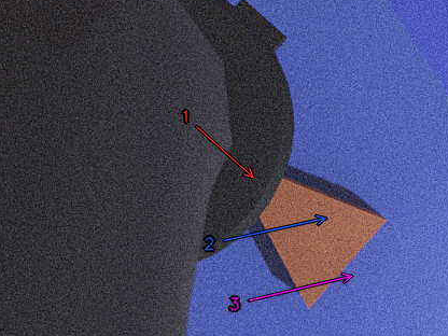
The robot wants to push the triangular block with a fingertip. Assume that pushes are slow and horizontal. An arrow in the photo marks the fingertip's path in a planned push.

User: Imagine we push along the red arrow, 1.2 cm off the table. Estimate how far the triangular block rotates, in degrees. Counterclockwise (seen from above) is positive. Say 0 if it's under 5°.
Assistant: 0
